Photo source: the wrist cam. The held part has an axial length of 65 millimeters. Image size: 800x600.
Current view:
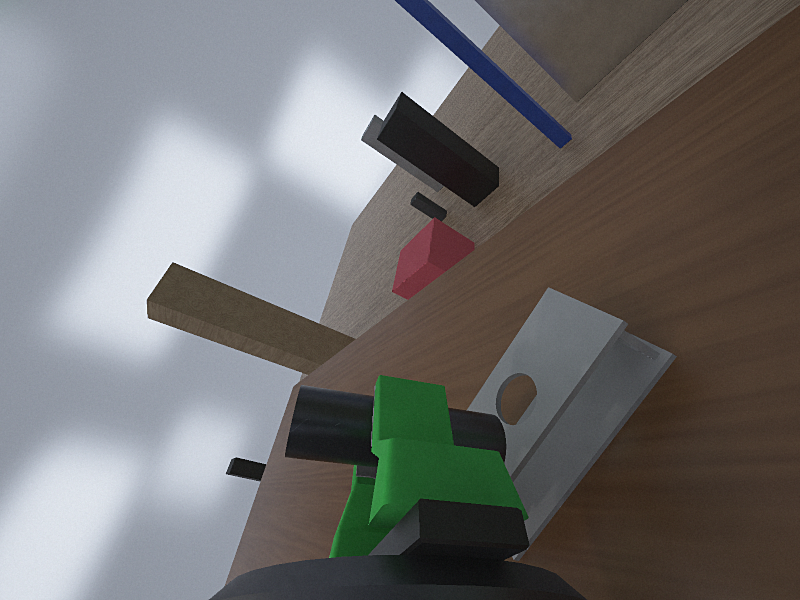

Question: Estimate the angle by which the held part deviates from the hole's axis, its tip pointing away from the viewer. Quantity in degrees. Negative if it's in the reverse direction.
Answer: -13
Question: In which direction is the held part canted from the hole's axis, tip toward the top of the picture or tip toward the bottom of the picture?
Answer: Up
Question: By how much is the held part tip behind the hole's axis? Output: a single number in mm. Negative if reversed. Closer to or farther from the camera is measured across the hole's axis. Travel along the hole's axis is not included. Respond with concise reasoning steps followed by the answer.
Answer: Tip at (490, 446), hole at (515, 398)
Gap along the axis ≈ 17.0 mm
Pushed straight in, it lands at (524, 458)
Its miss has a component of 26.4 px toward the viewer
Scale that way ≈ 2.07 px/mm
Offset = 26.4 / 2.07 = 12.8 mm
=> -12.8
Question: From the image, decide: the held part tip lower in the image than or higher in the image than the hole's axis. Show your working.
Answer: Tip at (490, 446), hole at (515, 398)
Gap along the axis ≈ 17.0 mm
Pushed straight in, it lands at (524, 458)
Its miss has a component of 52.1 px toward the bottom of the picture
Scale that way ≈ 2.69 px/mm
Offset = 52.1 / 2.69 = 19.4 mm
=> Lower
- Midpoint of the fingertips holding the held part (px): (398, 407)
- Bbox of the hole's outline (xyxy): [495, 373, 536, 425]
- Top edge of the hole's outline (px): (522, 373)
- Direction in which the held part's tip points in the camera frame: [0.96, 0.20, 0.20]
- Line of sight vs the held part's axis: 62 degrees
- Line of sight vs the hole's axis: 45 degrees
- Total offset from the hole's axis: 23.2 mm
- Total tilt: 17 degrees
